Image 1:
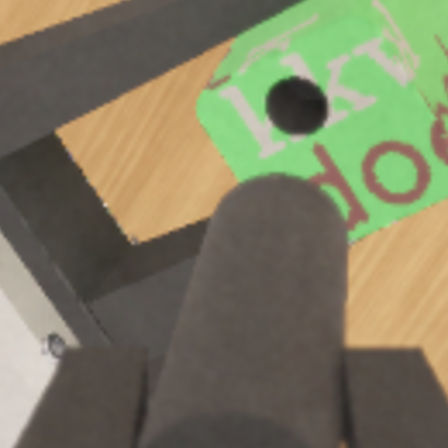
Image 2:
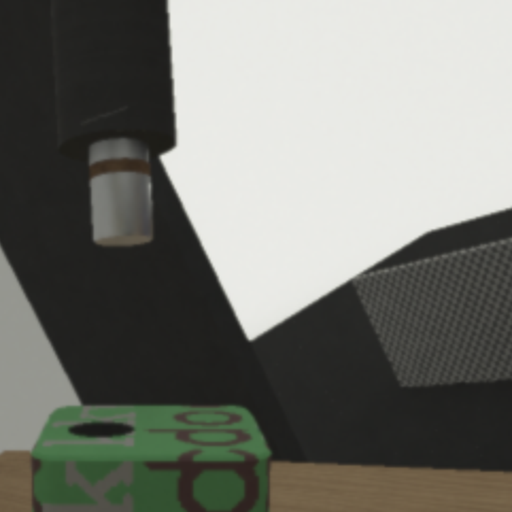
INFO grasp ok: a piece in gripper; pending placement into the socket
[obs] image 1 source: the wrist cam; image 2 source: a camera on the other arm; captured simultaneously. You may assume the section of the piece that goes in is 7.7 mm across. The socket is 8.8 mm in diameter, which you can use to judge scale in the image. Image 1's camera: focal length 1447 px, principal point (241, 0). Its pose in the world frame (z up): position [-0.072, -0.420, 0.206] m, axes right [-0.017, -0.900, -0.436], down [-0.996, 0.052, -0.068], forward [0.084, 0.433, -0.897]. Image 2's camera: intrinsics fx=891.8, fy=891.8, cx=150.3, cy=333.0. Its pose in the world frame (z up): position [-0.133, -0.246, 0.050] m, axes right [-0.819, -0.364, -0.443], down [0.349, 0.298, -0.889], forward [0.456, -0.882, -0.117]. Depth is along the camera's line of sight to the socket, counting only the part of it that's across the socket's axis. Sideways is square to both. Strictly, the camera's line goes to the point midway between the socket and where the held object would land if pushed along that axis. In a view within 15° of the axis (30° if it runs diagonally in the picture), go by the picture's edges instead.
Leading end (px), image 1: (284, 204)
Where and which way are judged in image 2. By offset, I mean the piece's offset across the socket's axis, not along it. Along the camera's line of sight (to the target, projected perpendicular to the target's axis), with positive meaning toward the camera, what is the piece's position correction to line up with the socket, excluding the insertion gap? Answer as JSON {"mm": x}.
{"mm": 1.8}
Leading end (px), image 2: (123, 240)
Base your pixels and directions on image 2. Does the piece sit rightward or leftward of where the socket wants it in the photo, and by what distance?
Rightward, 3.1 mm
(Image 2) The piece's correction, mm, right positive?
-3.1 mm
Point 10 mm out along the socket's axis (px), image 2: (100, 353)
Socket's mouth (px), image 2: (101, 429)
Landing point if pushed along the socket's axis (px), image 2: (124, 426)
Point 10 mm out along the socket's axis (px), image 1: (282, 138)
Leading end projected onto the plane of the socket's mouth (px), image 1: (320, 119)
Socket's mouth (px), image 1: (296, 106)
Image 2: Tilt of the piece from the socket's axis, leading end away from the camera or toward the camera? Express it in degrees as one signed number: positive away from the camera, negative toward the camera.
-12
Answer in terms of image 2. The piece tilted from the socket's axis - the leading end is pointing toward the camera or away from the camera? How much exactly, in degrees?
Toward, 12°
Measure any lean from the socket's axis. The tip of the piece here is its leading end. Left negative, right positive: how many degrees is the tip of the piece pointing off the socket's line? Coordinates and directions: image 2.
3°
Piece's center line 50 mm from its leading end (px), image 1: (250, 397)
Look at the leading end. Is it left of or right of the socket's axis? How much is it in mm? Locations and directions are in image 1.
Right, 3.5 mm
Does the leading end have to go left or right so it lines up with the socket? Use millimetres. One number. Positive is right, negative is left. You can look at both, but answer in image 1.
-3.5
